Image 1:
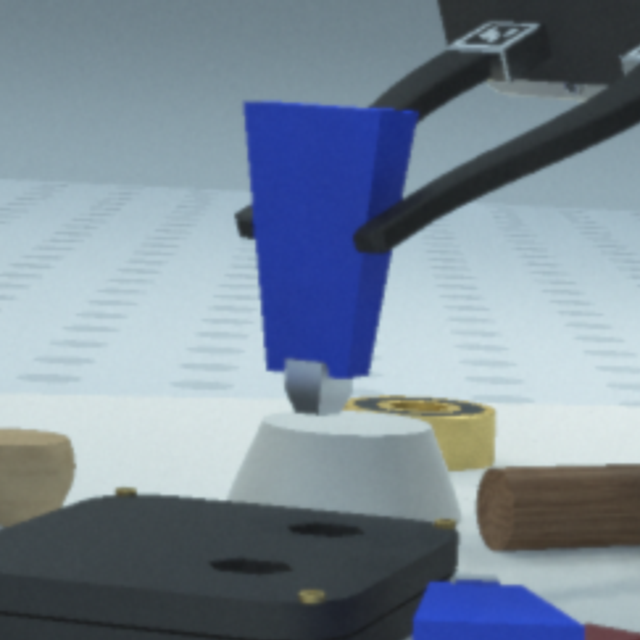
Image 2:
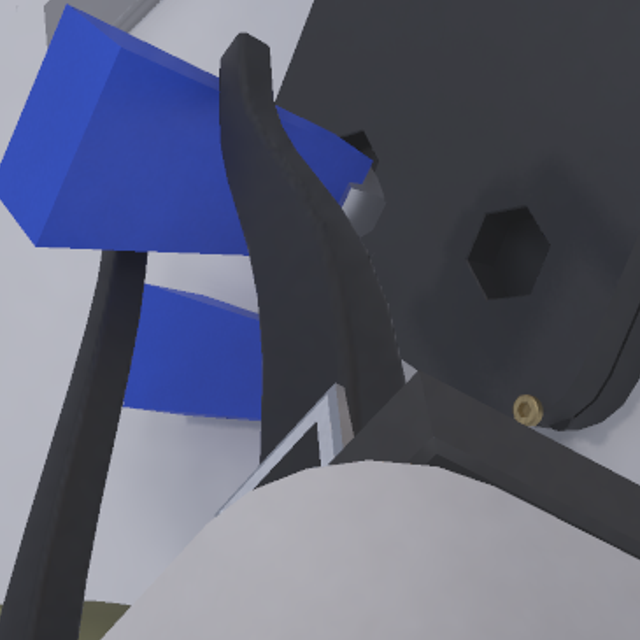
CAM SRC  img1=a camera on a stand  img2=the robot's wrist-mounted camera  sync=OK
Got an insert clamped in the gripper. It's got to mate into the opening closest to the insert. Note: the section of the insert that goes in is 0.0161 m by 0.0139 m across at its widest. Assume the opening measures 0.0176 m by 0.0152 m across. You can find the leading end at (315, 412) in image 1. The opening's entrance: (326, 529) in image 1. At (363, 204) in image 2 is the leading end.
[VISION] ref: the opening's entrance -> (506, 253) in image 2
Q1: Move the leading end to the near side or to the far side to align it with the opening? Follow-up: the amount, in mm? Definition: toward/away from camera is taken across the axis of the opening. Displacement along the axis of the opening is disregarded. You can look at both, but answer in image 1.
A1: Far side, 9 mm

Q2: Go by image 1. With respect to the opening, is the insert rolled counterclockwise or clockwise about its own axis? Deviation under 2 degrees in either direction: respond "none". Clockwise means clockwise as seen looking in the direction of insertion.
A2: Clockwise

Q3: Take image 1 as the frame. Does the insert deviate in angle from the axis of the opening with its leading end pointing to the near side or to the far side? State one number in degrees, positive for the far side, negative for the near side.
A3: -1
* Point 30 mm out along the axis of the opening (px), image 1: (331, 387)
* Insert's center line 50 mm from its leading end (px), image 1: (328, 166)
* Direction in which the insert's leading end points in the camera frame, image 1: [-0.06, 0.98, 0.19]
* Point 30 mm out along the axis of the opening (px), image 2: (383, 220)
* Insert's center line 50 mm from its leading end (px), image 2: (121, 140)
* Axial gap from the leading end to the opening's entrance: 26 mm
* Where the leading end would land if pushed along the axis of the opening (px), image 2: (467, 232)
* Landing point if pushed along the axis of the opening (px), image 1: (311, 536)
